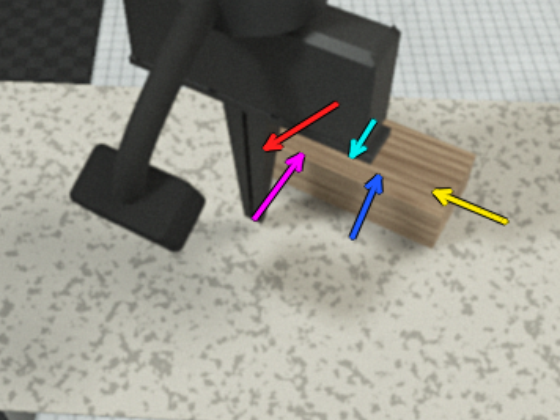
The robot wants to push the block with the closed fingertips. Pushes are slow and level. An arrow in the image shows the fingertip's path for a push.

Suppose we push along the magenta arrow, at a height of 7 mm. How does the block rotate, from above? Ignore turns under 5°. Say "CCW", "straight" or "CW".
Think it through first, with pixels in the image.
The push goes from [254, 218] to [301, 155].
In the image, it goes mostly up.
The center of mass is at [367, 164]. Projected to the push's height, it's at [365, 173].
The push's line passes left of the center of mass.
Pushing up, left of the center of mass, turns it clockwise.
Answer: CW
